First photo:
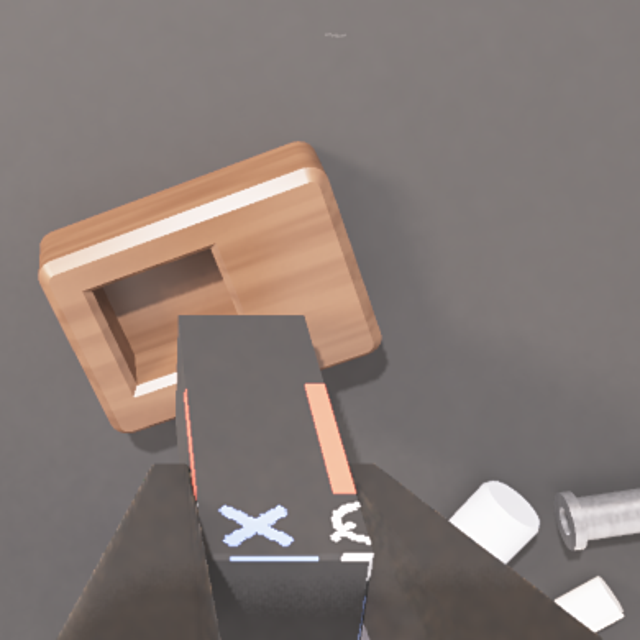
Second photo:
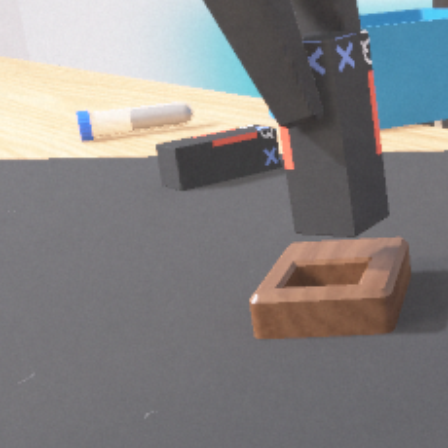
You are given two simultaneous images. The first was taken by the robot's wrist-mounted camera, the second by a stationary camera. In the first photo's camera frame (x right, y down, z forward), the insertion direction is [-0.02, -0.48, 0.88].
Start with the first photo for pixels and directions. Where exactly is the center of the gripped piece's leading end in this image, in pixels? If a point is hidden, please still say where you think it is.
(237, 365)
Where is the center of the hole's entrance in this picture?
(173, 323)
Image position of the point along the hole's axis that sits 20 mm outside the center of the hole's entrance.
(184, 397)
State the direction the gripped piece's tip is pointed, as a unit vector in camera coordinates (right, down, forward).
[0.01, -0.48, 0.88]
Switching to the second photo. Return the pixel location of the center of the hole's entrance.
(325, 271)
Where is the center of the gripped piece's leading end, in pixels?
(343, 225)
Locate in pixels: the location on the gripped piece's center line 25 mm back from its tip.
(331, 135)
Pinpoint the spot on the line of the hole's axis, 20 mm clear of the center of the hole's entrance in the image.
(317, 199)
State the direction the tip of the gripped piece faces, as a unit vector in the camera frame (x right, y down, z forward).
[0.09, 0.94, 0.33]
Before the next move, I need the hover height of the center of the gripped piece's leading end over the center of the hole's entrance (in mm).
10
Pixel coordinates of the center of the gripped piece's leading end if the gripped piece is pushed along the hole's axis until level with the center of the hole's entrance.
(347, 261)
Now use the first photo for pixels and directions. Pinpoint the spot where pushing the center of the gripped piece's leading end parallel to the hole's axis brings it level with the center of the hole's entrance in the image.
(229, 328)
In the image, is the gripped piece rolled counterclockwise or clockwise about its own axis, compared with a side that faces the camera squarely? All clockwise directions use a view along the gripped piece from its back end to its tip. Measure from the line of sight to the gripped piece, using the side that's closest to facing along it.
Clockwise
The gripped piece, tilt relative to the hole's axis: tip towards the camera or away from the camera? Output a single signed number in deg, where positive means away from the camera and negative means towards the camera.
0.7
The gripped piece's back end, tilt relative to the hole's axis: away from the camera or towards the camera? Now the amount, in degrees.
0.7° towards
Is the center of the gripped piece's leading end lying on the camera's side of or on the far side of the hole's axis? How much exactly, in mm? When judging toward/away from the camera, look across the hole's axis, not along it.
3 mm to the far side
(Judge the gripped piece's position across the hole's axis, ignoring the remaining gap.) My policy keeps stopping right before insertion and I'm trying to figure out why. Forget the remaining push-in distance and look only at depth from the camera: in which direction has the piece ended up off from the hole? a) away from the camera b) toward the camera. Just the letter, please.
a
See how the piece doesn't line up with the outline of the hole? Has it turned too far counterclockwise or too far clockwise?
clockwise
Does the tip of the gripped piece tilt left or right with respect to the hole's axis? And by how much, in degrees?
1.5° right
